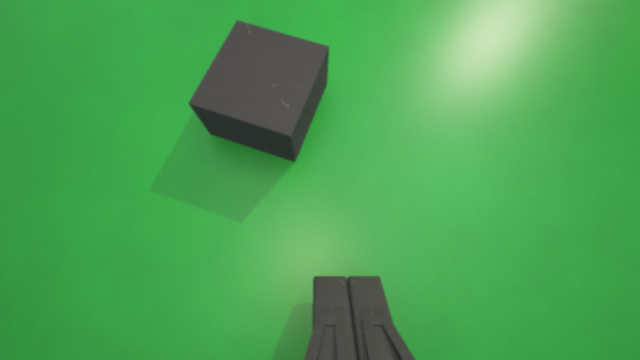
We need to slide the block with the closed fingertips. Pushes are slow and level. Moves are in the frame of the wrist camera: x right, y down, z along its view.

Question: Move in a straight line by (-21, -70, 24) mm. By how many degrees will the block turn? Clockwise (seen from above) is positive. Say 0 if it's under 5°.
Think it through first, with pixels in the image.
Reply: The push goes from (346, 284) to (289, 90).
In the image, it goes mostly up.
The center of mass is at (266, 92). Projected to the push's height, it's at (268, 100).
The push's line passes right of the center of mass.
Pushing up, right of the center of mass, turns it counterclockwise.
Answer: -20

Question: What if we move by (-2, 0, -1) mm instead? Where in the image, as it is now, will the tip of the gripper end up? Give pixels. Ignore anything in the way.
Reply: (340, 285)

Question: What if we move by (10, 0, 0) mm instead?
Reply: (376, 284)

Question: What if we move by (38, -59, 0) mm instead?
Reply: (465, 100)
